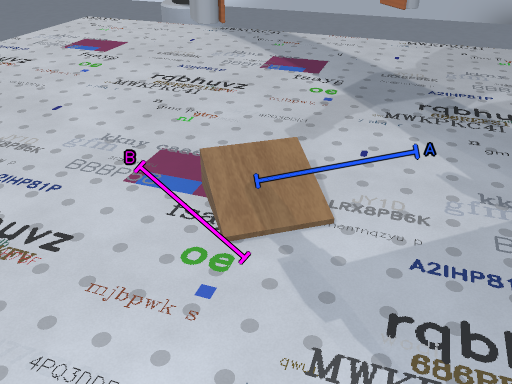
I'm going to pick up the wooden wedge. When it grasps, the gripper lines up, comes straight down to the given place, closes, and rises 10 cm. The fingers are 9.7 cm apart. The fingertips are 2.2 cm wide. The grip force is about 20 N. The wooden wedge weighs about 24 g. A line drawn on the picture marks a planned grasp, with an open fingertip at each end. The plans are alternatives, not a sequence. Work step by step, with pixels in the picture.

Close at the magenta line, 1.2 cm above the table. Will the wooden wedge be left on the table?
Open fingertips: (139, 166) and (244, 257)
Way in: clear.
Between the pads: nothing. They close 0.6 cm short of it.
Answer: Yes

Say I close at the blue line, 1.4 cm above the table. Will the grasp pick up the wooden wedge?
Open fingertips: (257, 181) and (416, 151)
Way in: a finger hits the wooden wedge at (249, 168).
Answer: No.
